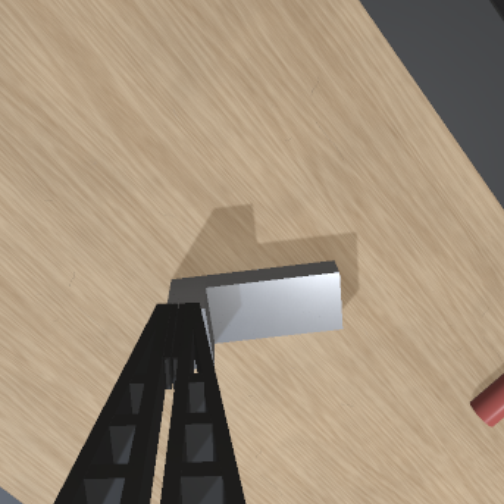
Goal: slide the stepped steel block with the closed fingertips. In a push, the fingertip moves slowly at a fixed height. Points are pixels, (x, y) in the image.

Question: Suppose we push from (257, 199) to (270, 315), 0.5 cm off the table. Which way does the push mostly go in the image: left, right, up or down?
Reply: down

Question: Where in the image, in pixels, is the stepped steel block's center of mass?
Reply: (241, 309)

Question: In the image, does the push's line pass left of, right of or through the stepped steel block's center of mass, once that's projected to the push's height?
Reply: Right of it

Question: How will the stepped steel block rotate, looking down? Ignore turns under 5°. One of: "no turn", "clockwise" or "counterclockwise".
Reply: clockwise
